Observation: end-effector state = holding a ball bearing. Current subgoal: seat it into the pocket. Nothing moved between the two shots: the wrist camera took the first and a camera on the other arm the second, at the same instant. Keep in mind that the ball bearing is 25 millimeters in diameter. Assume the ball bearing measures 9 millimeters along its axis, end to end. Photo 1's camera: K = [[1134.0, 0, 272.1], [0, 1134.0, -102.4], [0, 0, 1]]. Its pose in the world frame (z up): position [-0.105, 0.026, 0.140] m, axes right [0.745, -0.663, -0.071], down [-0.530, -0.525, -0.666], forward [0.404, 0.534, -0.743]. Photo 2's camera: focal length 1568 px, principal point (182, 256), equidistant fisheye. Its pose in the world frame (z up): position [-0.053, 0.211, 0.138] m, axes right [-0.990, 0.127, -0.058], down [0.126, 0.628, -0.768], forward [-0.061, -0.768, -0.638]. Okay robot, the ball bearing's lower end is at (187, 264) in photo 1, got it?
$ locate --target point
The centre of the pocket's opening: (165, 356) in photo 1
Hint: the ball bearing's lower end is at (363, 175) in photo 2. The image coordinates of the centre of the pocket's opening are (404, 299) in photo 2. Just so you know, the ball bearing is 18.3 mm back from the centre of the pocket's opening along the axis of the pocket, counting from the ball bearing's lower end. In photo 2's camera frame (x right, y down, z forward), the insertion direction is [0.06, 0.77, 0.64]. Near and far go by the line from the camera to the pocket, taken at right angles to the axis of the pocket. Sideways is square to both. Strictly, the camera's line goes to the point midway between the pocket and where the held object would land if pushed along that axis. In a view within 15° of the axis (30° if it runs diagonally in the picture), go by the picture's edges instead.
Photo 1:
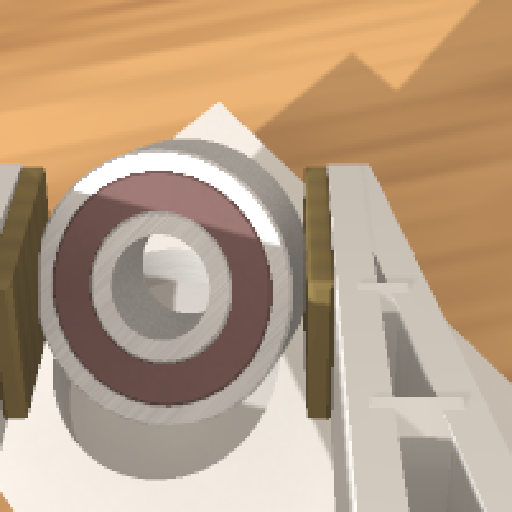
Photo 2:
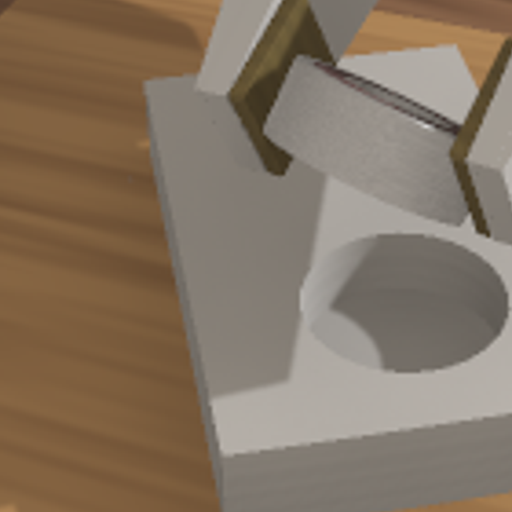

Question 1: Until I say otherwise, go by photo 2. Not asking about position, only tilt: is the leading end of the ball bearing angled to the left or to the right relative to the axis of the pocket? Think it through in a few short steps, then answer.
Leading end at (363, 175)
10 mm back along its center line: (401, 95)
If it were straight, that would be at (364, 102)
The difference has a component of 36.2 px to the right
At about 9.06 px/mm, that's 36.2 / 9.06 = 4.0 mm
Its rear end leans asin(4.0 / 10) = 24° that way, so its leading end points to the left
Final answer: Left

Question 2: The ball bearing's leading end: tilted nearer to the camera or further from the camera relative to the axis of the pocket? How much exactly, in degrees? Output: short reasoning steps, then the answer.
If it were straight, the ball bearing would be seen about 53° from end-on
It's seen about 83° from end-on
Its rear end leans 83 - 53 = 30° further from the camera, so its leading end points nearer to the camera
Final answer: Nearer, 30 degrees

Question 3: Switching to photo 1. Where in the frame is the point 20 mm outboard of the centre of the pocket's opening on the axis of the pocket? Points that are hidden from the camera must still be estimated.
(137, 282)

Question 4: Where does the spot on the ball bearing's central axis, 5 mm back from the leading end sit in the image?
(173, 276)

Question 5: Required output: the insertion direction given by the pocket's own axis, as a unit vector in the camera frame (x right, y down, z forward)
[0.07, 0.67, 0.74]

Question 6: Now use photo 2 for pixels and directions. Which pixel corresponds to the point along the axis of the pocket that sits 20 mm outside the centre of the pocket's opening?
(410, 165)

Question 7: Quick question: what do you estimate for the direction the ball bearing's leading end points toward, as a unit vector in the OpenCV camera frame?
[-0.40, 0.89, 0.22]

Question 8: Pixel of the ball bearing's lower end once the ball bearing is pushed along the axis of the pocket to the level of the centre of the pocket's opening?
(361, 297)

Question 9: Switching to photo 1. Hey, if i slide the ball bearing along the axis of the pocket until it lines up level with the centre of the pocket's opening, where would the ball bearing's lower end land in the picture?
(208, 334)

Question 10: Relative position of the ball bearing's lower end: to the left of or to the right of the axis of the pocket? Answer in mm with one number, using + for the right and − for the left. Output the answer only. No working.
5.2

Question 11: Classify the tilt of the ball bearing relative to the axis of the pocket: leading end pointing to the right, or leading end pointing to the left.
Right

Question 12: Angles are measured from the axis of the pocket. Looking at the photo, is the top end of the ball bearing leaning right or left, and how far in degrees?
Left, 21°
